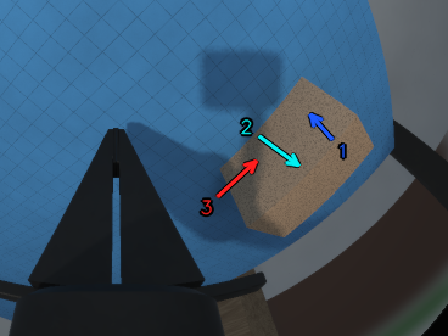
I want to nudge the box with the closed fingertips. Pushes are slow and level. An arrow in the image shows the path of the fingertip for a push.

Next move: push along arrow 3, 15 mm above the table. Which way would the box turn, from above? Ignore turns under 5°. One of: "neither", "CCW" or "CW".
CW
